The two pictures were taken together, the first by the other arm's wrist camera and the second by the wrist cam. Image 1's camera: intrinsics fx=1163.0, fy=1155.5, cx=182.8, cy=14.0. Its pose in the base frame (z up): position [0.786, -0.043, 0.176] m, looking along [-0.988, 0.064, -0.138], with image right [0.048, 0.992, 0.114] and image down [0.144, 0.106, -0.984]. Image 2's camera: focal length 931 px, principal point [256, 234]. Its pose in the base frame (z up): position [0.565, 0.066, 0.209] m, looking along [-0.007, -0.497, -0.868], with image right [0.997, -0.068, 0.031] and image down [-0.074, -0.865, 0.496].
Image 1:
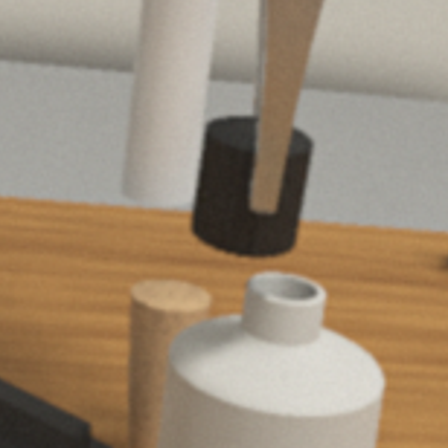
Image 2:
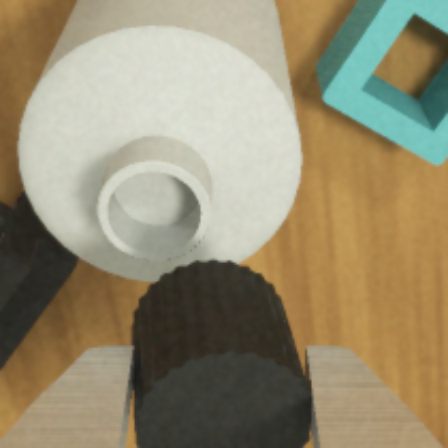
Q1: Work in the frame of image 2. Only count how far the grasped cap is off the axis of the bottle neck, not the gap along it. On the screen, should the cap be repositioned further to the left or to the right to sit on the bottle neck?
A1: It should be repositioned further to the left.
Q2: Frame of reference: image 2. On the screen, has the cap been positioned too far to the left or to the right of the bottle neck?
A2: It has been positioned too far to the right.
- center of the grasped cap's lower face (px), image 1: [242, 234]
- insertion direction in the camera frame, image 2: [-0.03, -0.50, 0.87]
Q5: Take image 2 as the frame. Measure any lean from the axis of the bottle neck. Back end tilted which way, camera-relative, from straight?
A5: Toward the camera.
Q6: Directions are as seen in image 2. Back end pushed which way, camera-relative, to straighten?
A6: Away from the camera.
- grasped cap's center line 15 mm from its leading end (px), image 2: [219, 391]
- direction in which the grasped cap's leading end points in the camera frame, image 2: [-0.13, -0.47, 0.87]
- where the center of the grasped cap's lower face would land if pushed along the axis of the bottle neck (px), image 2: [210, 276]
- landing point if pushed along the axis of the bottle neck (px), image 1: [235, 295]
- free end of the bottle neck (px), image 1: [285, 287]
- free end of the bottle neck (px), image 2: [154, 213]
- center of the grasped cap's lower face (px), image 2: [209, 326]
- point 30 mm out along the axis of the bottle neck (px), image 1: [303, 153]
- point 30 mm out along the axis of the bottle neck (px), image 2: [138, 331]
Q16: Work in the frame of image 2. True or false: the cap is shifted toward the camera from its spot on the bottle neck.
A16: False
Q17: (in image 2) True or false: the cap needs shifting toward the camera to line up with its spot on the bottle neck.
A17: True
